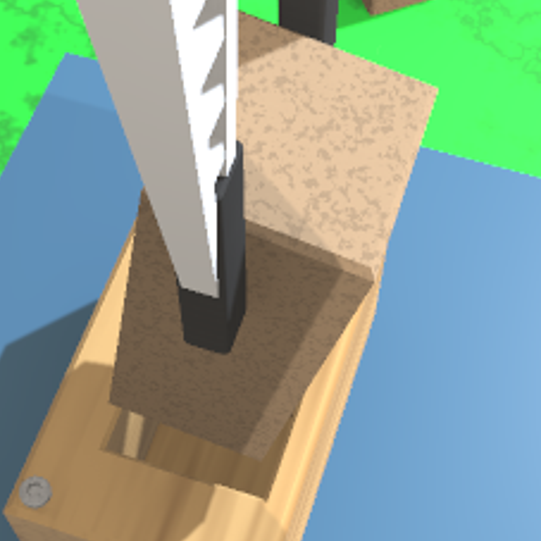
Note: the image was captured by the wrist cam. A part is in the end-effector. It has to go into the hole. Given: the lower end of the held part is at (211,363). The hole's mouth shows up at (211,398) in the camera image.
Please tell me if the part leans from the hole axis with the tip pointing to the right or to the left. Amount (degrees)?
Left, 9.0°
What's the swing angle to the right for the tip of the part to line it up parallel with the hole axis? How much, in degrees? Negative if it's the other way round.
9.0
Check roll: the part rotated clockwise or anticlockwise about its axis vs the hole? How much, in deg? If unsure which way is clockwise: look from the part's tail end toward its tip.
0.0°
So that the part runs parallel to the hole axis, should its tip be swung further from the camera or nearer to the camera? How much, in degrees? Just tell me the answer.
Nearer, 6.6°
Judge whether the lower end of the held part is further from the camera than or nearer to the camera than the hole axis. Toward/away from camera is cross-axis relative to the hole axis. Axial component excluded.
Further
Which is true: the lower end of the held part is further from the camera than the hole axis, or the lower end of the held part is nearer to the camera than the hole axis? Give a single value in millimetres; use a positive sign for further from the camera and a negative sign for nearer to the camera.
0.9
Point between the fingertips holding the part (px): (262,206)
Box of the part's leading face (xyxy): [116, 275, 302, 455]
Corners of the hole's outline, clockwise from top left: (163,307), (314,351), (263,497), (104,447)
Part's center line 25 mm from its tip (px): (228,317)
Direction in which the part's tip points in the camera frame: [-0.17, 0.37, 0.92]
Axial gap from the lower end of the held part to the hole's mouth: 15.4 mm
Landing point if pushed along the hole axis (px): (214,394)
